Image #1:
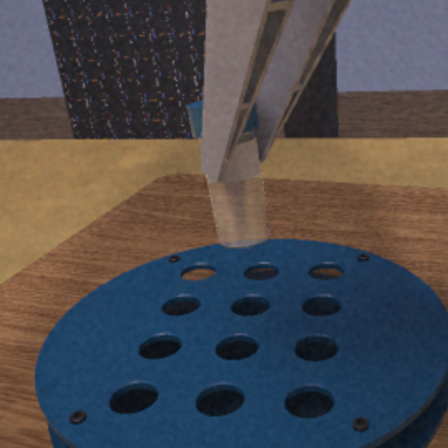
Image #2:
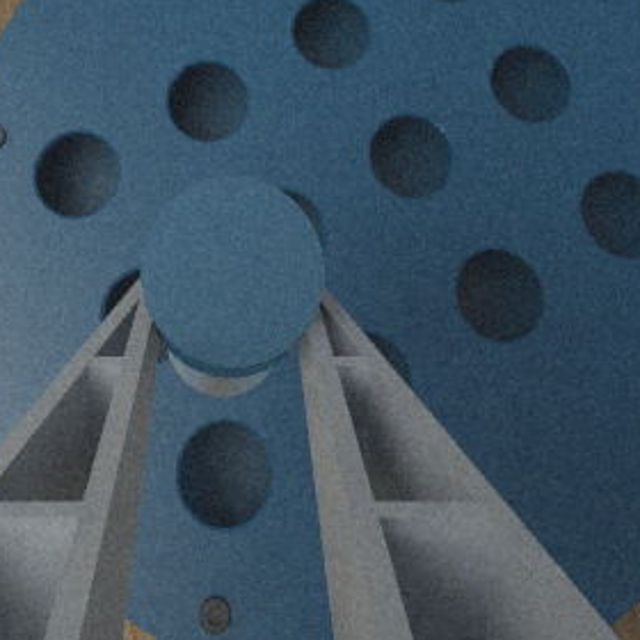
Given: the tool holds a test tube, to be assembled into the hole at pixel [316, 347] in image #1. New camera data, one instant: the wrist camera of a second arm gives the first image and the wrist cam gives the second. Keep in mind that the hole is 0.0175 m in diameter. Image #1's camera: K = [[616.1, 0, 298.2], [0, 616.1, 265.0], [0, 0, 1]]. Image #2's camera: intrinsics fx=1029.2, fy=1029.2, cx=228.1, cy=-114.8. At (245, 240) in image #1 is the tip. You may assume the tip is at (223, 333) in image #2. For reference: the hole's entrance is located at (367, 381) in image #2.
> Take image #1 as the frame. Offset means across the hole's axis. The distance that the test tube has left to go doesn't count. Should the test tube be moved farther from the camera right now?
Yes

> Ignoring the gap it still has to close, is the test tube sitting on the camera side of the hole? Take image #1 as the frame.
Yes

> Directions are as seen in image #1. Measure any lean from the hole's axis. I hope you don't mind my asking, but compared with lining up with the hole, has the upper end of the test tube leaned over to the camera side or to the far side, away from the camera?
Far side

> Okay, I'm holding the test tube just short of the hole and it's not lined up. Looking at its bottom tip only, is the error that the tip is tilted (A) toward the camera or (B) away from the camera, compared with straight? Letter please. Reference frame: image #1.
A

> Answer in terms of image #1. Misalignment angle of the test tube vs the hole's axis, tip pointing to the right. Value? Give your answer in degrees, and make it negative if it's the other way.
4

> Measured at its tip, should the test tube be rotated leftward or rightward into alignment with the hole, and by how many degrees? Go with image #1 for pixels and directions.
Leftward, 4°

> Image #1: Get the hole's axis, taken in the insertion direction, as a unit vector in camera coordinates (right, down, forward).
[0.06, 0.89, 0.46]

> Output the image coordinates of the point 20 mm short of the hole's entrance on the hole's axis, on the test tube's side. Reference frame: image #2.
(381, 380)

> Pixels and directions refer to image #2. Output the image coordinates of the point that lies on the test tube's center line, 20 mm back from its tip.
(226, 308)

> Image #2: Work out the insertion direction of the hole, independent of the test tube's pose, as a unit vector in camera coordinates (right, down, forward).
[0.00, 0.44, 0.90]

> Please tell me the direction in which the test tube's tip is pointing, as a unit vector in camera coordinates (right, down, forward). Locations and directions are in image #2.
[-0.03, 0.53, 0.85]

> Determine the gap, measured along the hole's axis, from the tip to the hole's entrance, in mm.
56.9

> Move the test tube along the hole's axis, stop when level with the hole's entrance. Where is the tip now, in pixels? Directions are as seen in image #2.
(224, 347)

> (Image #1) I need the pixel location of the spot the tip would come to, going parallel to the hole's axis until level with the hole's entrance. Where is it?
(260, 380)

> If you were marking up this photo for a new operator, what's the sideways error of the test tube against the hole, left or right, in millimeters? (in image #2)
Left, 27.8 mm
